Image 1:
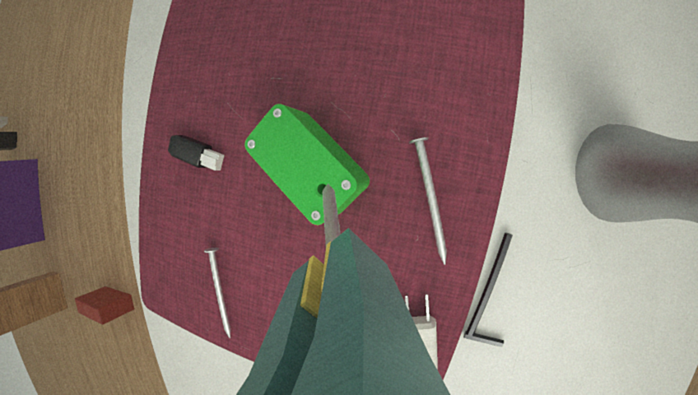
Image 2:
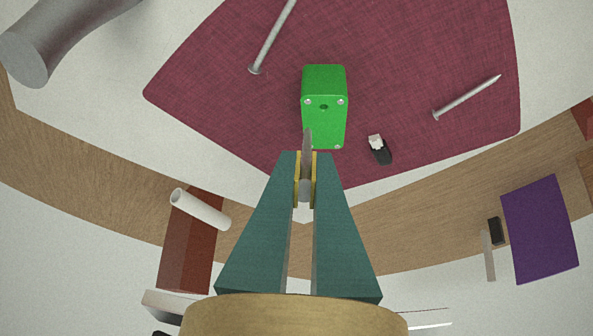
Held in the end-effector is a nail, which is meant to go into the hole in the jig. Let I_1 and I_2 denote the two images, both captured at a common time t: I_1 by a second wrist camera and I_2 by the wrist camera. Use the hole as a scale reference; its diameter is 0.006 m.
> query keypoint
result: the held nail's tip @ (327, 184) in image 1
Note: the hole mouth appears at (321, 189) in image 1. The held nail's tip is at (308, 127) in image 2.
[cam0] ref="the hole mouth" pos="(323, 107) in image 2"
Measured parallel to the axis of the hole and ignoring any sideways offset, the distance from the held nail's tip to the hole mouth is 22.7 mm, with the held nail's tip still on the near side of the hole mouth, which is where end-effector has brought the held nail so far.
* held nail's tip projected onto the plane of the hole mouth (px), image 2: (308, 103)
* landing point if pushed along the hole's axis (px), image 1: (341, 181)
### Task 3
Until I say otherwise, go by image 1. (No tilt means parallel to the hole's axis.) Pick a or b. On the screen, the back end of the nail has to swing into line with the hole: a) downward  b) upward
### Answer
b
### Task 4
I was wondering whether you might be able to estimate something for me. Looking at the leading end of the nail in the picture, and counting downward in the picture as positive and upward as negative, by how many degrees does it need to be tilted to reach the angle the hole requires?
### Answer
+26°
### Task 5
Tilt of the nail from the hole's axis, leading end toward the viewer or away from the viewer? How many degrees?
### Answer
away, 15°
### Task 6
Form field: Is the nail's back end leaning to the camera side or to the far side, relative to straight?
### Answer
The back end leans 15° to the camera side.
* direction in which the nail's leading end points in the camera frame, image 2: [0.06, -0.49, 0.87]
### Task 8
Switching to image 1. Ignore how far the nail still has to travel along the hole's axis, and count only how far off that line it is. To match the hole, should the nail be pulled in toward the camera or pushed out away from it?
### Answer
Pushed out
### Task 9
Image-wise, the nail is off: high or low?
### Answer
High
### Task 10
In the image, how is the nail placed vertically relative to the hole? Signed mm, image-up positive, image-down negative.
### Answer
+1.6 mm
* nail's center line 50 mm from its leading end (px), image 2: (306, 161)
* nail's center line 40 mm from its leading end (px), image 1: (332, 234)
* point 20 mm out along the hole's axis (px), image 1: (307, 193)
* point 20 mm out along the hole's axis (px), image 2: (323, 128)
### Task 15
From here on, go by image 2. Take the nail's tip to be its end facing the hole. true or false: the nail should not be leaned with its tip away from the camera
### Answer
true
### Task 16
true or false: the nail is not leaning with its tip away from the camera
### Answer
false
